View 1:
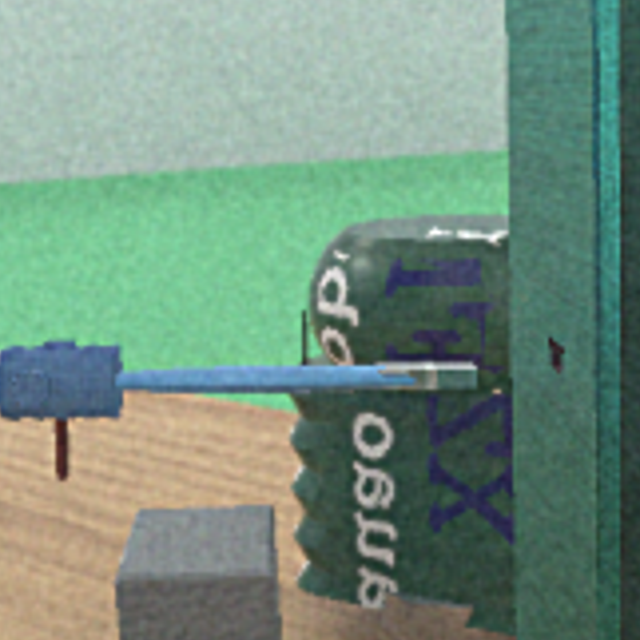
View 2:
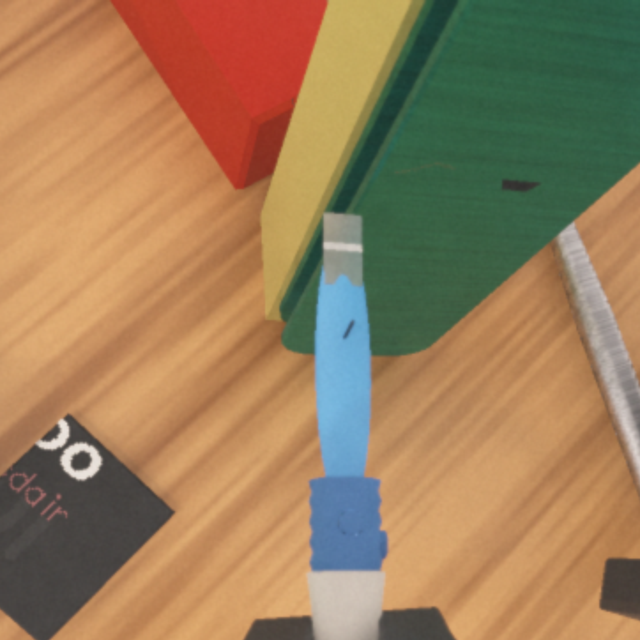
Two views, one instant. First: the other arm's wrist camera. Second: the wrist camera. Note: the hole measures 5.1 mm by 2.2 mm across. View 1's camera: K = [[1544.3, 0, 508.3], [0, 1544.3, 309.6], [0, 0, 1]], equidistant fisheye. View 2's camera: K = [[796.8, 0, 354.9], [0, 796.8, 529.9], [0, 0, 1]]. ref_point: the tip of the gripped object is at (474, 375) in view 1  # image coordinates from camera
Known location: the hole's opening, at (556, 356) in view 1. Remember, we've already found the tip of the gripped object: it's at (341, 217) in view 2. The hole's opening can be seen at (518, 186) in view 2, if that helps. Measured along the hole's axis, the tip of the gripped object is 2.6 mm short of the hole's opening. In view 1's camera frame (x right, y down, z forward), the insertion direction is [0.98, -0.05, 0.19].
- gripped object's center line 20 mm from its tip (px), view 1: (240, 379)
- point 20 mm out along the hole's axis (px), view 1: (281, 371)
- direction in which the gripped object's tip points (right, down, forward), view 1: [0.99, -0.01, 0.15]
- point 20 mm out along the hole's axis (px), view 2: (531, 357)
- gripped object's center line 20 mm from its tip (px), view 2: (343, 388)
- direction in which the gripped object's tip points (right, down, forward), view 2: [-0.02, -0.99, 0.12]
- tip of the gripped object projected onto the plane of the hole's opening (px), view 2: (339, 195)
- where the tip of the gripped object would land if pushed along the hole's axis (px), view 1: (504, 373)
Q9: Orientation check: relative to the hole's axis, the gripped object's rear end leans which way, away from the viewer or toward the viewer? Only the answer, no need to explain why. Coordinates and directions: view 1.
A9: away
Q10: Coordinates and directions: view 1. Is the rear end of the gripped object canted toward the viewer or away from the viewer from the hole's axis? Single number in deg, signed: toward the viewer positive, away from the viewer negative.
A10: -3
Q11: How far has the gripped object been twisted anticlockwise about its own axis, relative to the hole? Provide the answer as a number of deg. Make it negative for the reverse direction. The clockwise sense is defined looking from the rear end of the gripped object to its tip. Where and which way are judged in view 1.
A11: 4
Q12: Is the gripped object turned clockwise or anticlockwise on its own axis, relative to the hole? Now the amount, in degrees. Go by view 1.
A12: 4 degrees anticlockwise
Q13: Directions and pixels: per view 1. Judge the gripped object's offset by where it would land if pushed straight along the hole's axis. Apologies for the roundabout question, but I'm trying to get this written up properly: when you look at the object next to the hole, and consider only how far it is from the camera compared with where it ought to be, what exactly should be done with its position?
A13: Move it closer to the camera
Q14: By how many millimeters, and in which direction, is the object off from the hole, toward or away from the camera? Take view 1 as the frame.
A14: 20.4 mm away from the camera
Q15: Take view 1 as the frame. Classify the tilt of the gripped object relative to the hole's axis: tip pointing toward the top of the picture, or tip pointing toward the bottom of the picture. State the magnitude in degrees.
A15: 2 degrees down
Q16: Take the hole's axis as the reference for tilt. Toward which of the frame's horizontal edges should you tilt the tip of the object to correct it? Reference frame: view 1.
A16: Toward the top edge
